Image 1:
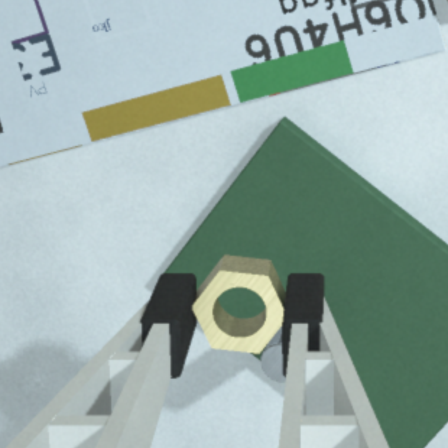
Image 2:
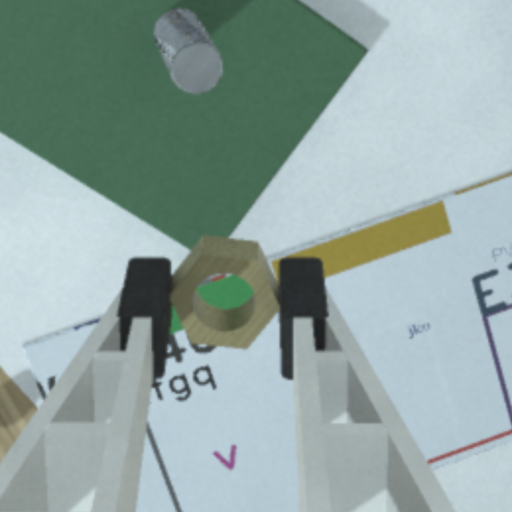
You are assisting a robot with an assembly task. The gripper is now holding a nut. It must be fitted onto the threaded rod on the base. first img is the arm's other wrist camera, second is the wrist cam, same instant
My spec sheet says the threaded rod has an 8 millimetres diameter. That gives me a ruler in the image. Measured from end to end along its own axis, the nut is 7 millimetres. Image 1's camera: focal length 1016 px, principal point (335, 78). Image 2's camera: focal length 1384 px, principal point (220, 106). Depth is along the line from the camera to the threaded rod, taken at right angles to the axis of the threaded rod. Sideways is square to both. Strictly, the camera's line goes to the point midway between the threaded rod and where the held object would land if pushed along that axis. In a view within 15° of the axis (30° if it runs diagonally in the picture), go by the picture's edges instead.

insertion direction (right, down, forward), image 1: [0.18, -0.19, 0.96]
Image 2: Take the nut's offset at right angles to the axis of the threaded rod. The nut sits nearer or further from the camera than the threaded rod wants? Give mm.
Further, 22 mm.
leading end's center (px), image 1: (243, 294)
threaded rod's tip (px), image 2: (197, 68)
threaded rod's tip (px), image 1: (280, 363)
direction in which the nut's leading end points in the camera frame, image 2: [0.02, -0.30, 0.95]
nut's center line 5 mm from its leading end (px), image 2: (224, 296)
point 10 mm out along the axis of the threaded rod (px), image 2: (207, 87)
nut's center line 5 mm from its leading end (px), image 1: (240, 307)
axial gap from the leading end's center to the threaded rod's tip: 23 mm
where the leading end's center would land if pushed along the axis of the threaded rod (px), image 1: (277, 243)
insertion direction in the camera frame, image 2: [-0.16, -0.30, 0.94]
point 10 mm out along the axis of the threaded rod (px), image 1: (267, 390)
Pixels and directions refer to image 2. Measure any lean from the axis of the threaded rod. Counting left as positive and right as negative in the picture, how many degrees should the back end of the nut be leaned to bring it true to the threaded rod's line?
-10°
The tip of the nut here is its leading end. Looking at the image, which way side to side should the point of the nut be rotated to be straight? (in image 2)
Left
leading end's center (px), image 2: (225, 280)
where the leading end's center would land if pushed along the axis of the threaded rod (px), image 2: (201, 218)
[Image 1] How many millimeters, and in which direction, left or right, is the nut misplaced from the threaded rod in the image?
11 mm, left
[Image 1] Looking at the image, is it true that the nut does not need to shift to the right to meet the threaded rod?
No
